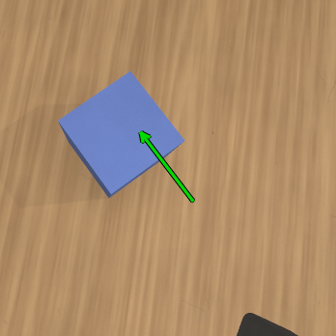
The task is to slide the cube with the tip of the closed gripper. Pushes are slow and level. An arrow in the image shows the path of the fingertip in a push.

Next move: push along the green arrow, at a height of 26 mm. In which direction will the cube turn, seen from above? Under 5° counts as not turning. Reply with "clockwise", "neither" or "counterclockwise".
counterclockwise
